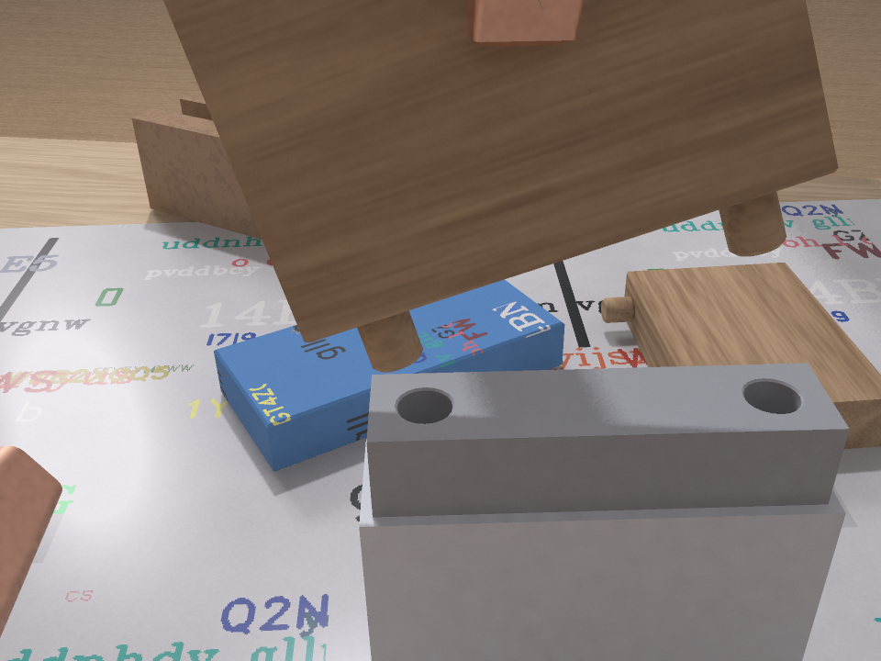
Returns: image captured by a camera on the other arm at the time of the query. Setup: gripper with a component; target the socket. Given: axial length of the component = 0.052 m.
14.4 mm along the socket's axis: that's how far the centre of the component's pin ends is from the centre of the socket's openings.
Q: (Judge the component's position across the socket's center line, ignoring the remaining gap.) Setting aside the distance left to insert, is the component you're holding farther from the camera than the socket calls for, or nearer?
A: Nearer
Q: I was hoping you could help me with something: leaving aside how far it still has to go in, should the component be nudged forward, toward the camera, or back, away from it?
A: back
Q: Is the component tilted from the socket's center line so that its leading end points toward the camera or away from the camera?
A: toward
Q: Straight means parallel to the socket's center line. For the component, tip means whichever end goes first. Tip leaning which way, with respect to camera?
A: Toward the camera.
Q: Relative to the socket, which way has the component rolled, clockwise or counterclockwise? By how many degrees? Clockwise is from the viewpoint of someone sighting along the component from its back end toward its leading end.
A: counterclockwise, 1.3°
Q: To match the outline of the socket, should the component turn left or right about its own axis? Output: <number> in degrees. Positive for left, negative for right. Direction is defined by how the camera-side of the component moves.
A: +1.3
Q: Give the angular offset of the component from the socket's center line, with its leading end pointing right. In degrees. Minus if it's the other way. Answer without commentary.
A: +19.7
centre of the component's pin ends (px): (575, 306)
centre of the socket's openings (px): (599, 400)
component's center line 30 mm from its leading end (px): (500, 61)
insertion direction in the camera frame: [0.02, 0.84, 0.54]
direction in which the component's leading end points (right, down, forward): [0.32, 0.90, 0.31]
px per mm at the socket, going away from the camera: 4.6
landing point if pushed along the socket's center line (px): (568, 401)
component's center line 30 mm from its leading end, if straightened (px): (592, 56)
